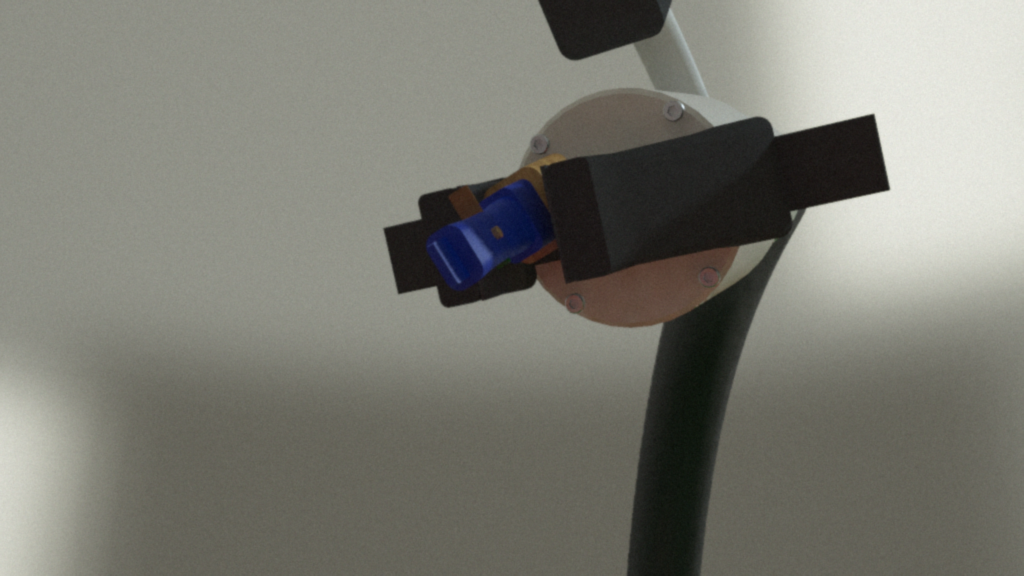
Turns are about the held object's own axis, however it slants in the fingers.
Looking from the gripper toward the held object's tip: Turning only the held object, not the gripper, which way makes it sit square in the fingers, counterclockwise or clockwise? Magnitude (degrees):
18° counterclockwise
